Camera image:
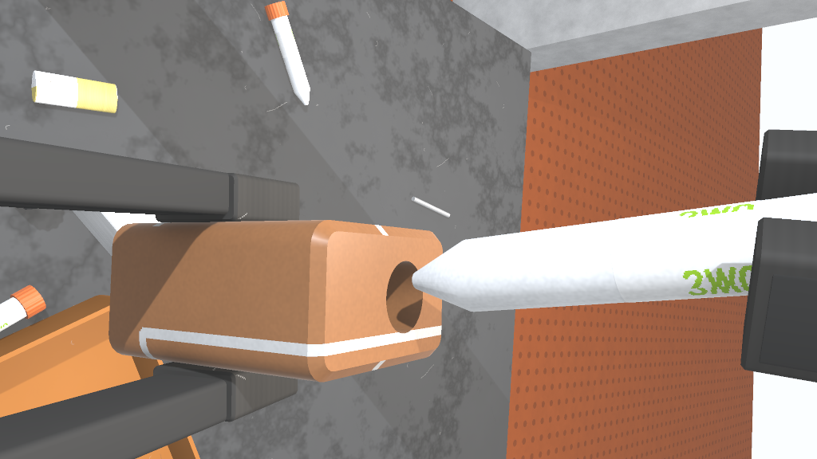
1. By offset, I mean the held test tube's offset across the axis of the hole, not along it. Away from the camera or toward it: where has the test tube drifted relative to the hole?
Toward it
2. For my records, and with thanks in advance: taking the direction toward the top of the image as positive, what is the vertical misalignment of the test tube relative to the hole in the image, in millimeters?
+3 mm
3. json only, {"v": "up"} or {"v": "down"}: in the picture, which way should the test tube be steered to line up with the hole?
{"v": "down"}
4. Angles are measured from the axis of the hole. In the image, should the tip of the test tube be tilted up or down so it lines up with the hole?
up
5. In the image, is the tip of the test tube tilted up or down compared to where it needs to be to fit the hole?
down
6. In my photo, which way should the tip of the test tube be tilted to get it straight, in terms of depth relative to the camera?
Toward the camera
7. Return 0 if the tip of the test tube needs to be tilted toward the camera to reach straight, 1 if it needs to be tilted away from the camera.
0
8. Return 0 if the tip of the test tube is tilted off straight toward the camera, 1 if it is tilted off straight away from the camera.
1
